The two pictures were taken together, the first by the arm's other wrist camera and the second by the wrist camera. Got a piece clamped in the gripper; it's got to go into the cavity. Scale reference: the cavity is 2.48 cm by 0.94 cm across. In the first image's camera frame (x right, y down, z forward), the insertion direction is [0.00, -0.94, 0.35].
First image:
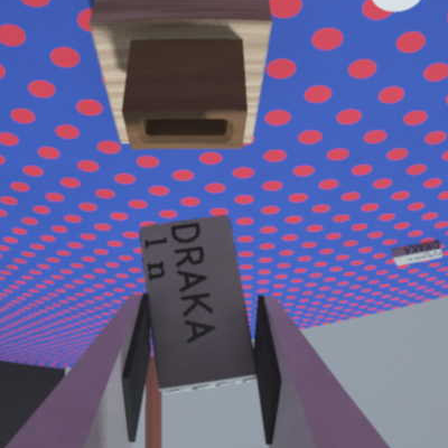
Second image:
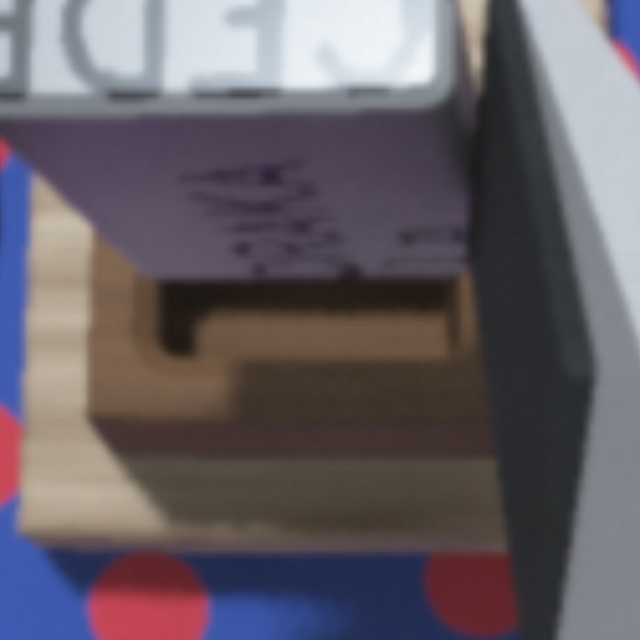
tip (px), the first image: (184, 225)
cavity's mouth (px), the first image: (185, 131)
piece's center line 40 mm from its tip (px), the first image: (207, 375)
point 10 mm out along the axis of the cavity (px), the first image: (184, 160)
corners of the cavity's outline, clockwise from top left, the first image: (142, 122), (227, 122), (226, 140), (145, 140)
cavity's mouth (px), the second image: (308, 298)
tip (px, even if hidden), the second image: (313, 217)
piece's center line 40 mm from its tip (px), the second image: (209, 39)
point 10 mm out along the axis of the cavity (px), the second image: (311, 275)
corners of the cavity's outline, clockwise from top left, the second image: (155, 239), (462, 241), (463, 356), (153, 354)
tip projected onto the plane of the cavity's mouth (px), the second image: (305, 297)
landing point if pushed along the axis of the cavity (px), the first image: (186, 131)
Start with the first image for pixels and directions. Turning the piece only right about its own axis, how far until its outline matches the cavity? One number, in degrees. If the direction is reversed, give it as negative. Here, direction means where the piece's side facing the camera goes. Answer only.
0
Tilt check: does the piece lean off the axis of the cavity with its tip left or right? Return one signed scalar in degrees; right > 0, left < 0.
-8
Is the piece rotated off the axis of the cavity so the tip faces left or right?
left
